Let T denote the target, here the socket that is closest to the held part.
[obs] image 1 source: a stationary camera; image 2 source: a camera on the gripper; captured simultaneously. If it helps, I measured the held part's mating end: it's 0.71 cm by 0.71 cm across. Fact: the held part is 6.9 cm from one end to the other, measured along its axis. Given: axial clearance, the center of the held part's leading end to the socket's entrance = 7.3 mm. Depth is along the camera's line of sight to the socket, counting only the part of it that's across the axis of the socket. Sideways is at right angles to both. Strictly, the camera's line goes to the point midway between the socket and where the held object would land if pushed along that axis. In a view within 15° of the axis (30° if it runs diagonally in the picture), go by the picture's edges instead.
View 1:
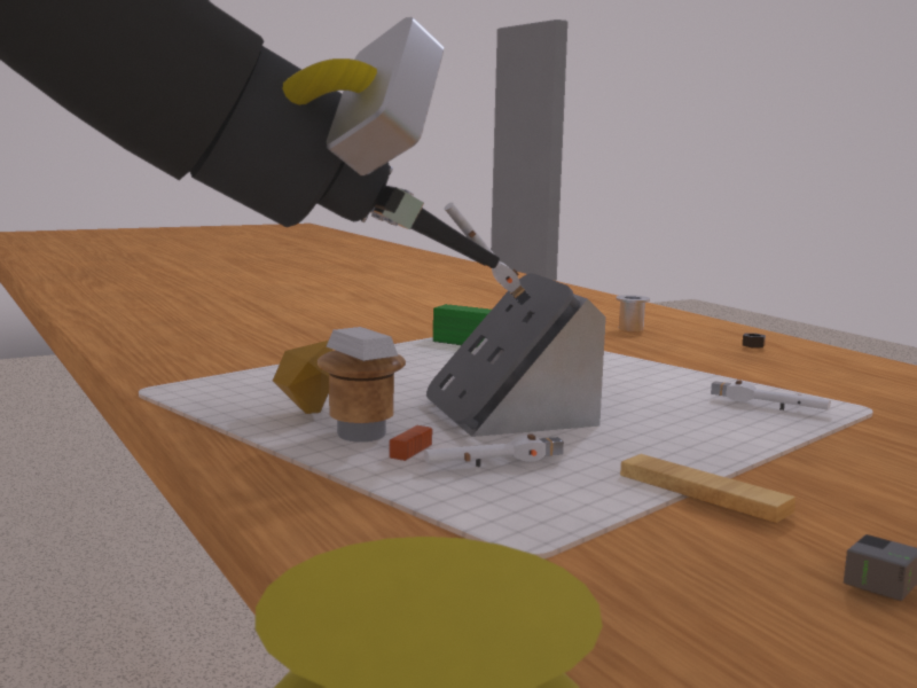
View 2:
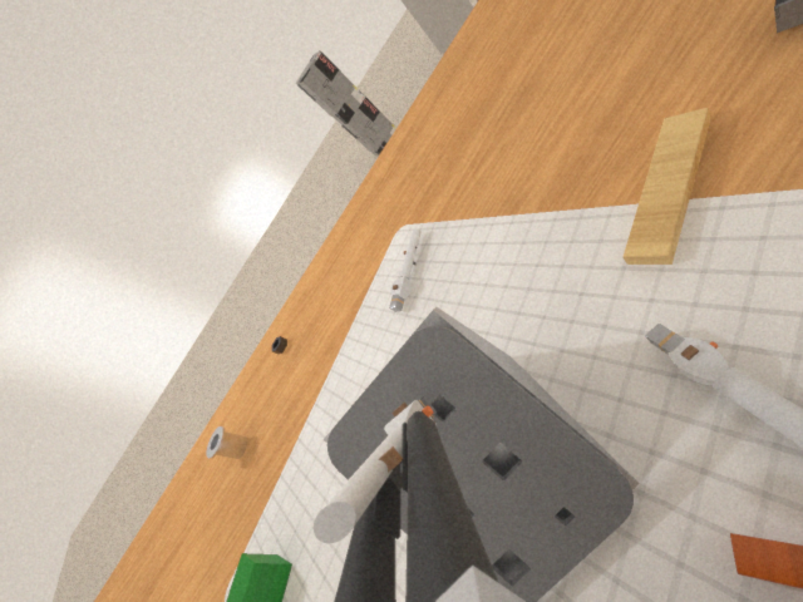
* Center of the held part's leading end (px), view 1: (524, 299)
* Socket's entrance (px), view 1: (528, 316)
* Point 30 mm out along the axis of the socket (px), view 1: (491, 282)
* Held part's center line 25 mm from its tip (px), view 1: (497, 266)
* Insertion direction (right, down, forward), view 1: [0.69, 0.62, 0.38]
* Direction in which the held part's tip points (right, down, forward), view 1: [0.61, 0.71, 0.37]
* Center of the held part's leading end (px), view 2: (423, 410)
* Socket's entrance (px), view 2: (441, 409)
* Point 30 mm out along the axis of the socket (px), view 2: (433, 446)
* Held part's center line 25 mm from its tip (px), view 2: (403, 434)
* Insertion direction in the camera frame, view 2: [0.18, -0.07, 0.98]
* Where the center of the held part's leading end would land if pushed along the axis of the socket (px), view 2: (425, 403)
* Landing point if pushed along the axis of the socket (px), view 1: (533, 308)

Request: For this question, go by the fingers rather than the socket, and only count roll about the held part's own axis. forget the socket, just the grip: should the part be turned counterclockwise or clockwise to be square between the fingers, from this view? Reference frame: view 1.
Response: counterclockwise

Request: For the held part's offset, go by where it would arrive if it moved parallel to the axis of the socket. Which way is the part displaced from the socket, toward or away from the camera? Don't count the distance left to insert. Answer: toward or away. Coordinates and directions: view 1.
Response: away

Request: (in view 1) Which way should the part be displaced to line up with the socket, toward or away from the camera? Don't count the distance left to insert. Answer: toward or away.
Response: toward

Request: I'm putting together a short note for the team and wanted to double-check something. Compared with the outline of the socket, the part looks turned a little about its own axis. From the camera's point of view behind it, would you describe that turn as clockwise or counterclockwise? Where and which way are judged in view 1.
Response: Clockwise

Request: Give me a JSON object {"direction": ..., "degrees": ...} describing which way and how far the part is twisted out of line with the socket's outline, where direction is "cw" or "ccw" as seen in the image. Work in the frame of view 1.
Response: {"direction": "cw", "degrees": 8}

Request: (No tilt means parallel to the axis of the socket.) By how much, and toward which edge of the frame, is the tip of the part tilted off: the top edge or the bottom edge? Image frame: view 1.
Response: 7° toward the bottom edge

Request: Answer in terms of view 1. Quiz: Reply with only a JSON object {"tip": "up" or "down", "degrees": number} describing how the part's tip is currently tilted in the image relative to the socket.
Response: {"tip": "down", "degrees": 7}
